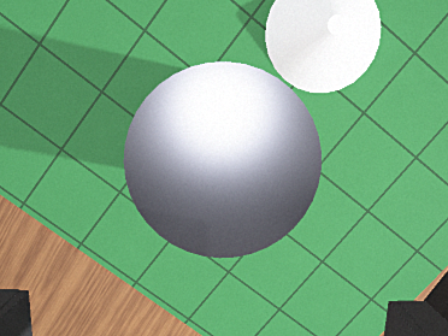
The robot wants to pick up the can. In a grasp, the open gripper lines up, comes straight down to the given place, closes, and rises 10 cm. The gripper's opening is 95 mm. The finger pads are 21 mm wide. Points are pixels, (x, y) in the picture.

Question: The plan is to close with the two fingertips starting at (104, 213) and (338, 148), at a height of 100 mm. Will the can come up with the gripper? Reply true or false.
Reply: true
